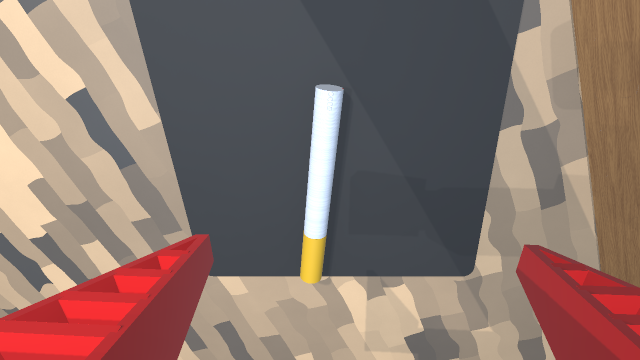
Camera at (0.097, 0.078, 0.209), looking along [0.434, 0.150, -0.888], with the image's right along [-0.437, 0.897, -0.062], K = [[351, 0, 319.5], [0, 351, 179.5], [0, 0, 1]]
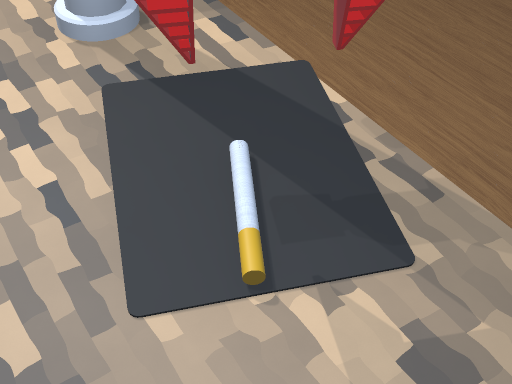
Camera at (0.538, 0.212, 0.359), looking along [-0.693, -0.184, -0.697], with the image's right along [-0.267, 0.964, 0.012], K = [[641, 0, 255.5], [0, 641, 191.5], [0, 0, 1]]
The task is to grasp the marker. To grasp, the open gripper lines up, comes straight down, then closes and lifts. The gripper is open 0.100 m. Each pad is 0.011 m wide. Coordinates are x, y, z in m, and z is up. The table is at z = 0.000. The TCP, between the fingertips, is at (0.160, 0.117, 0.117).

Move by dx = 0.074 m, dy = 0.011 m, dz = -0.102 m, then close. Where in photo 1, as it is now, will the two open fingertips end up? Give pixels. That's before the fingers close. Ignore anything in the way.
(243, 236) and (390, 241)

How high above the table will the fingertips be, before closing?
0.015 m

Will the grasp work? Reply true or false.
false
